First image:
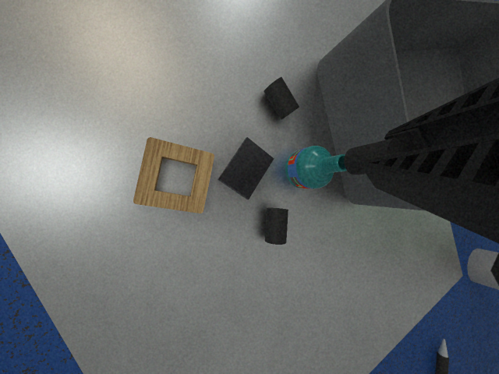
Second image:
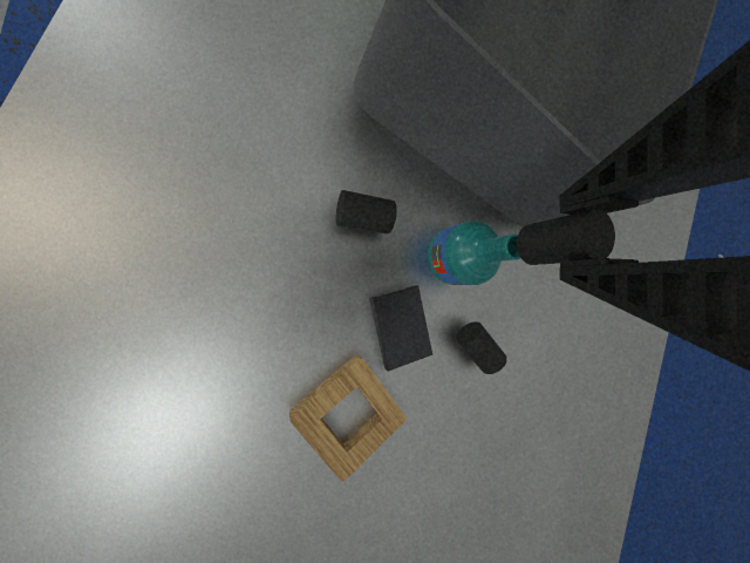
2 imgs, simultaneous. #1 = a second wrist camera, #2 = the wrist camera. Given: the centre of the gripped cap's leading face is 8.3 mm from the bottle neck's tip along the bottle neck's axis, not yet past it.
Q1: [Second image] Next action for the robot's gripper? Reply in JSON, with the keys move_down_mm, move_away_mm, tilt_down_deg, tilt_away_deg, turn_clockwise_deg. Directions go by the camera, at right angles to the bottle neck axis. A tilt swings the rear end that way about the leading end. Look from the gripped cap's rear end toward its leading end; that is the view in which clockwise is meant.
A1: {"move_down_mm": 0.0, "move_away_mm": -0.3, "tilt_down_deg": 0, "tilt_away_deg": 0, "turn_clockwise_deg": 0}

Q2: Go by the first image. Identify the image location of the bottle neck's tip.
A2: x=343, y=162

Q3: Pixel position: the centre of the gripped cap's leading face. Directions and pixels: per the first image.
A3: x=354, y=161

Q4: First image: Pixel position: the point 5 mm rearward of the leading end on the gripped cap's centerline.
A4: x=360, y=160

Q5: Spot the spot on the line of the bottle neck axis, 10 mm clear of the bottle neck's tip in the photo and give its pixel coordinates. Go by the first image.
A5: x=356, y=160

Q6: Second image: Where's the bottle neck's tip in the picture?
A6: x=516, y=246

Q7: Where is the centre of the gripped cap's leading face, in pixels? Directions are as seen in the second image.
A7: x=531, y=244

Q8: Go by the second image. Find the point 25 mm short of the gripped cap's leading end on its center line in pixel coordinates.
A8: x=590, y=236

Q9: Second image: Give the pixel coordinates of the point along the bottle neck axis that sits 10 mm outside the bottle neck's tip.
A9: x=534, y=244

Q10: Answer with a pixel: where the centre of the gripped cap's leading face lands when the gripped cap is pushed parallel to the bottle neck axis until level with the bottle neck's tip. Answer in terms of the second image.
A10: x=516, y=246

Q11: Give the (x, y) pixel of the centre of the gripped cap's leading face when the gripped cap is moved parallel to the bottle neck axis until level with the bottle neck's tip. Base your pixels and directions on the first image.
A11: x=344, y=163
